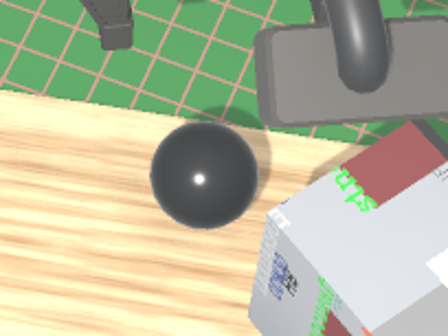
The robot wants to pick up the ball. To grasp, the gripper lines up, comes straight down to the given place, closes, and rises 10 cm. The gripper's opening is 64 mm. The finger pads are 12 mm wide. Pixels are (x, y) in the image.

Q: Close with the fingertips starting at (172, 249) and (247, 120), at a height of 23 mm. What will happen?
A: It's held firmly, and lifts cleanly.
